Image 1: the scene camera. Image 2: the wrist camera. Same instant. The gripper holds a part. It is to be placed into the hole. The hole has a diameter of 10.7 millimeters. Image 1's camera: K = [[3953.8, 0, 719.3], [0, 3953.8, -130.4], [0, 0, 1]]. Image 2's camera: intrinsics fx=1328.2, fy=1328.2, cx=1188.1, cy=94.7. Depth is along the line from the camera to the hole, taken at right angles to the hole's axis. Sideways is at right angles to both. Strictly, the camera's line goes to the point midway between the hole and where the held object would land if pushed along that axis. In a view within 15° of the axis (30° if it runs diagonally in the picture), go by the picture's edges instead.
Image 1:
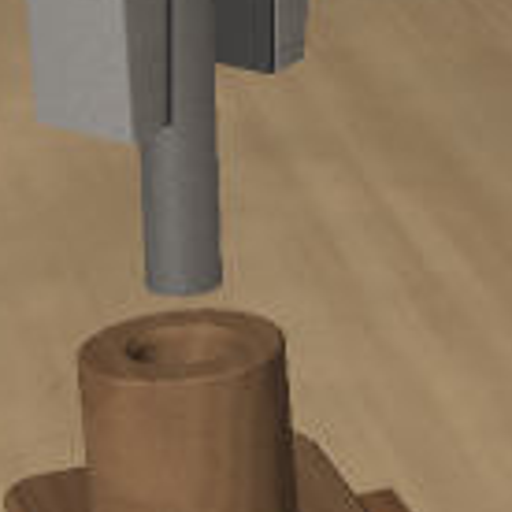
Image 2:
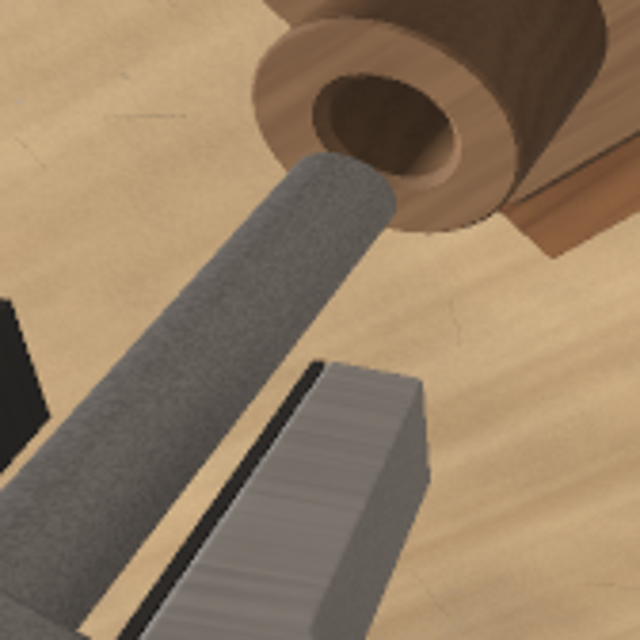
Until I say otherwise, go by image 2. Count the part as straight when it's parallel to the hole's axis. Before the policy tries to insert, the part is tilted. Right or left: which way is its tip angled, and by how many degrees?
Left, 2 degrees
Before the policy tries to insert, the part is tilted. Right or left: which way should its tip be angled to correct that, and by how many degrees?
Right, 2 degrees
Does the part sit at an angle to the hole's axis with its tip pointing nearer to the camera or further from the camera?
nearer
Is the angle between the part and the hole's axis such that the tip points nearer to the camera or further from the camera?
nearer
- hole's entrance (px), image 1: (180, 344)
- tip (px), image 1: (183, 282)
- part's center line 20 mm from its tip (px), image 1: (177, 109)
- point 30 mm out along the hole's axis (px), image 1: (157, 84)
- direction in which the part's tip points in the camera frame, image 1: [0.00, 0.96, 0.26]
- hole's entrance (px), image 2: (387, 133)
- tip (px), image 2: (344, 192)
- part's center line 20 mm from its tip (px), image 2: (198, 367)
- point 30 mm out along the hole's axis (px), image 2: (170, 371)
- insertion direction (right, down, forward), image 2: [-0.01, -0.53, 0.85]
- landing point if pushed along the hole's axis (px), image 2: (387, 143)
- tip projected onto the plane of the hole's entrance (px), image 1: (189, 345)
